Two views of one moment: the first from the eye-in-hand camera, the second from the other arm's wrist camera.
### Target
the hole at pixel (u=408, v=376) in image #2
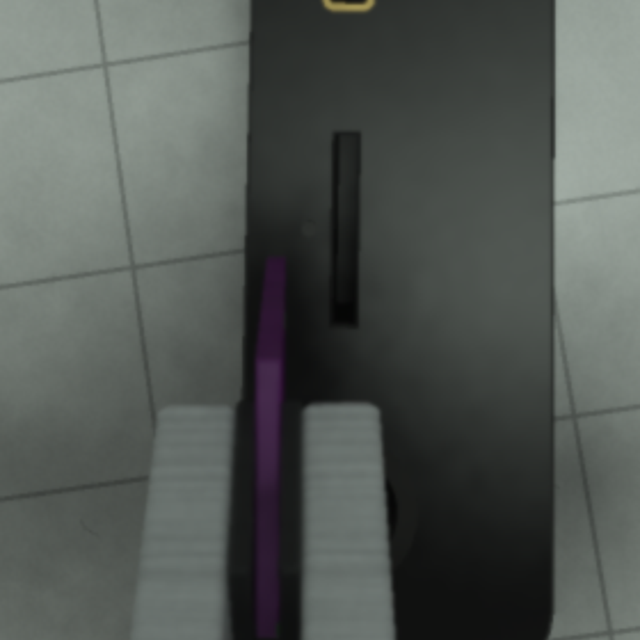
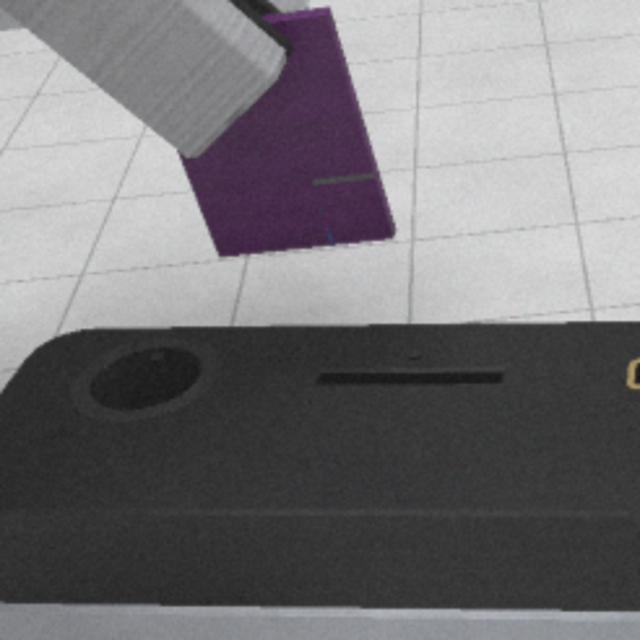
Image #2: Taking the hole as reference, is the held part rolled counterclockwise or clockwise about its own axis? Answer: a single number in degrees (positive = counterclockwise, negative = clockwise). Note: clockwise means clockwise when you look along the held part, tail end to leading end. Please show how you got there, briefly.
Across its leading end, its midline runs from (221, 254) to (395, 235)
Matched to the hole, that would run from (221, 253) to (395, 236)
So it's rolled about 1° counterclockwise
Answer: +1

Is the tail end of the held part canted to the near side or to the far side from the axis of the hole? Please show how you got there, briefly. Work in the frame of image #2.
If it were straight, the held part would be seen about 62° from end-on
It's seen about 60° from end-on
Its tail end leans 62 - 60 = 2° to the near side, so its leading end points to the far side
Answer: near side

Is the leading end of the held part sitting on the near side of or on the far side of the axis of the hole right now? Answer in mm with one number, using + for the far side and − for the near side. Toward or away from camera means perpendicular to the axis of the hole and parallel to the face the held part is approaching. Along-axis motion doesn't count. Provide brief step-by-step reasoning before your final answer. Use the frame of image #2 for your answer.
Leading end at (307, 245), hole at (408, 376)
Gap along the axis ≈ 16.1 mm
Pushed straight in, it lands at (328, 346)
Its miss has a component of 43.4 px to the far side
Scale that way ≈ 4.01 px/mm
Offset = 43.4 / 4.01 = 10.8 mm
Answer: +10.8
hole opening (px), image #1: (345, 229)
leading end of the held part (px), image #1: (275, 359)
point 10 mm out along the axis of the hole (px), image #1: (342, 241)
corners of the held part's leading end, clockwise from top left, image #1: (267, 256), (285, 256), (284, 461), (266, 461)
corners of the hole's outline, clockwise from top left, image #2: (319, 370), (502, 368), (499, 381), (314, 383)
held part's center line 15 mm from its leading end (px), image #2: (273, 146)
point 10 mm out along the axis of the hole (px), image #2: (397, 312)
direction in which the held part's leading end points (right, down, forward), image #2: [0.18, 0.79, 0.59]
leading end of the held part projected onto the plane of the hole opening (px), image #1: (288, 325)

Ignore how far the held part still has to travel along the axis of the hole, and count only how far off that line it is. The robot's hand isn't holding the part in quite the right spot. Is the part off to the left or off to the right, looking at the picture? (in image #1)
It's off to the left.

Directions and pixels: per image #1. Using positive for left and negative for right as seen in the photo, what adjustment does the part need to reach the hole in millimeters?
-7.5 mm
